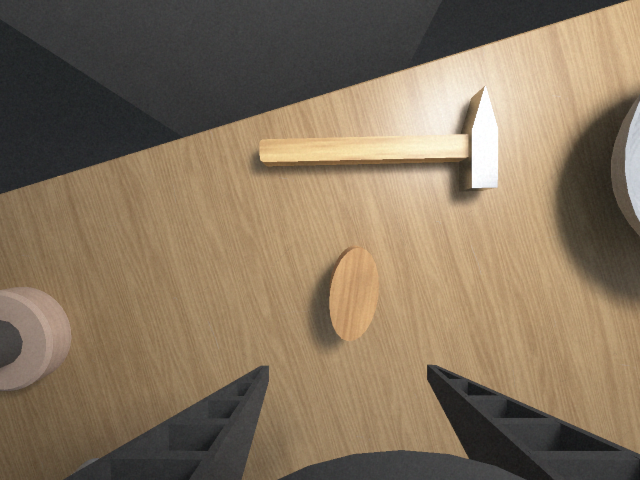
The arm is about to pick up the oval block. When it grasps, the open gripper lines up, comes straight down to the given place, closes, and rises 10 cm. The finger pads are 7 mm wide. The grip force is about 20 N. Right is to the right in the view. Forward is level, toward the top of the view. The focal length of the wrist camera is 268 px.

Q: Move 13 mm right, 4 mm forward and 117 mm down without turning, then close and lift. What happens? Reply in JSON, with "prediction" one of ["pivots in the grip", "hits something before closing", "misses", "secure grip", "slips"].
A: {"prediction": "secure grip"}

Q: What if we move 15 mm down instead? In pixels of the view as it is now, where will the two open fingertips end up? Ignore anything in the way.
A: (275, 357) and (415, 356)

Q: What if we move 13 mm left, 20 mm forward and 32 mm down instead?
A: (258, 310) and (384, 309)

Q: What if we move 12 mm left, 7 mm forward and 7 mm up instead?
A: (237, 366) and (405, 366)
